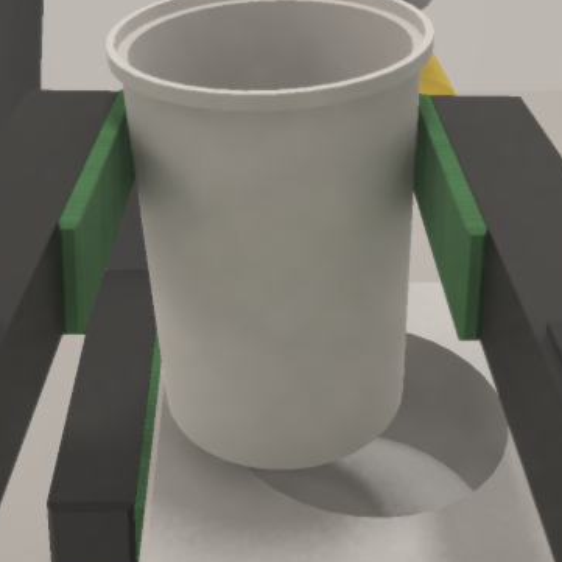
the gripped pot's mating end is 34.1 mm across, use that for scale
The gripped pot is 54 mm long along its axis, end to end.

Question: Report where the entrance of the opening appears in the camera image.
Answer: [363, 407]
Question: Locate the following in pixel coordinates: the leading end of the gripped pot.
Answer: [284, 380]
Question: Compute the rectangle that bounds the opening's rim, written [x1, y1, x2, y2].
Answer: [222, 325, 506, 516]
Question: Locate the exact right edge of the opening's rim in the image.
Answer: [506, 416]
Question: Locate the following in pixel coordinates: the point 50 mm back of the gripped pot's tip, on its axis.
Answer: [270, 59]
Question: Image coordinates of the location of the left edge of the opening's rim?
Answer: [222, 399]
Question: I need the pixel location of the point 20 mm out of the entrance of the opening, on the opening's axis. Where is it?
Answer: [368, 286]
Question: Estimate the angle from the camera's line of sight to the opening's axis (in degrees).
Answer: 51.9°
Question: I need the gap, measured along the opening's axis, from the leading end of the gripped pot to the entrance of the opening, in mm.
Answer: 4.0 mm
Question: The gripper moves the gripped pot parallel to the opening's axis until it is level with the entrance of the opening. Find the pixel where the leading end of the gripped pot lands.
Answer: [283, 403]
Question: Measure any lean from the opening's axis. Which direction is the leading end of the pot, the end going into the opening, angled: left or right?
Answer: right
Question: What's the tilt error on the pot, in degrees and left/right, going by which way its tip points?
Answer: 2.8° right
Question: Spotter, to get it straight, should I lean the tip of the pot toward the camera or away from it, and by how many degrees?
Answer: Toward the camera, 2.3°
